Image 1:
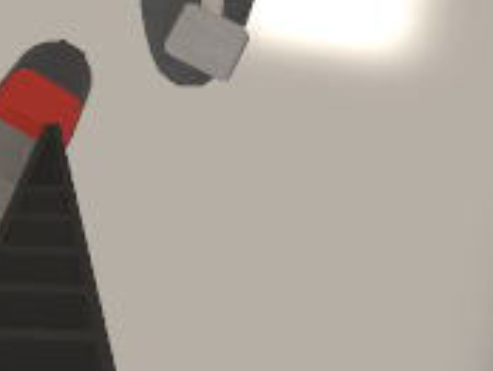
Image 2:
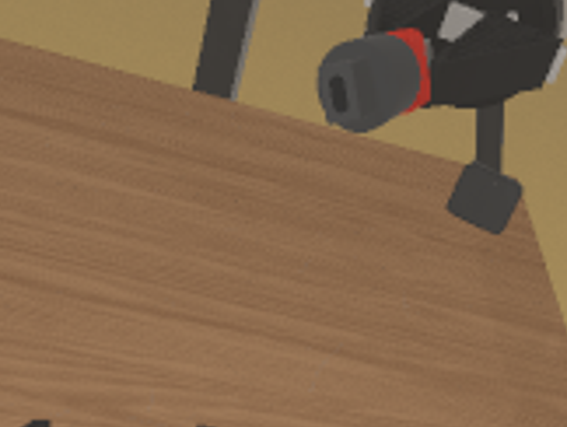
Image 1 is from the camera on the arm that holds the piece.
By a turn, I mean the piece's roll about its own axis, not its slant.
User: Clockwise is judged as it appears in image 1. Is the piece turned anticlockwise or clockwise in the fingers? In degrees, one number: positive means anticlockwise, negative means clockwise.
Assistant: -31
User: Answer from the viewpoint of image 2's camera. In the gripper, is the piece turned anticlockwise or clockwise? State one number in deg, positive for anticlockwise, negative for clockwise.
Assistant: 31
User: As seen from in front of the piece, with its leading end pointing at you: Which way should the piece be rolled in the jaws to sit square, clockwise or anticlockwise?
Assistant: Clockwise
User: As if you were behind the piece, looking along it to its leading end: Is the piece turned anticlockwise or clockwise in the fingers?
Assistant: Clockwise
